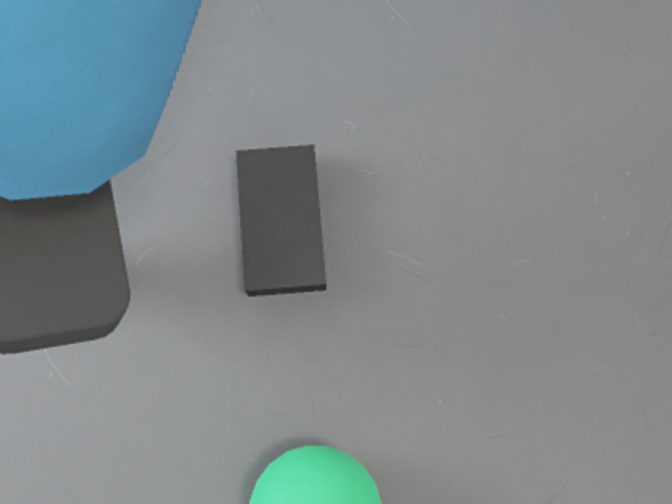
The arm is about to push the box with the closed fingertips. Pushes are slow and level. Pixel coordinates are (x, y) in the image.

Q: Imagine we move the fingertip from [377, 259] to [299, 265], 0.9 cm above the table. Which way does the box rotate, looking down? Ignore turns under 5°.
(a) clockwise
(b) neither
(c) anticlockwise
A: a
